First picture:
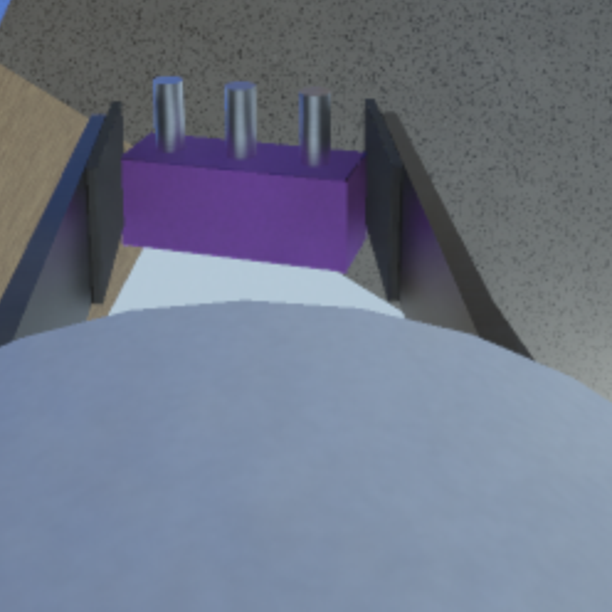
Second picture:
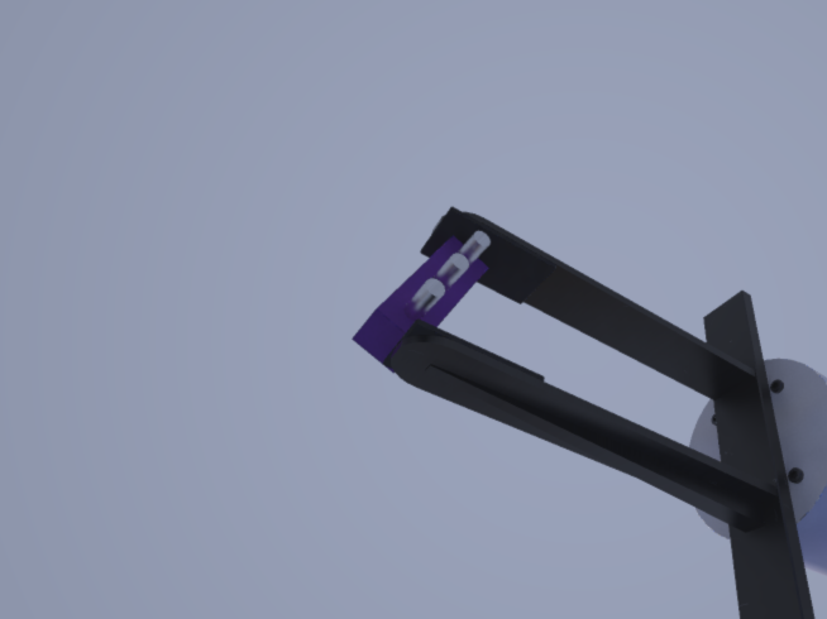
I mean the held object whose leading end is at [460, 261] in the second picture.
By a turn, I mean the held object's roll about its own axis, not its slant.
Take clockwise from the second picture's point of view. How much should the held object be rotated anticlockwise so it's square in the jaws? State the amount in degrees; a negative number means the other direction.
19
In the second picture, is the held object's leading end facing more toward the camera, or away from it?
toward
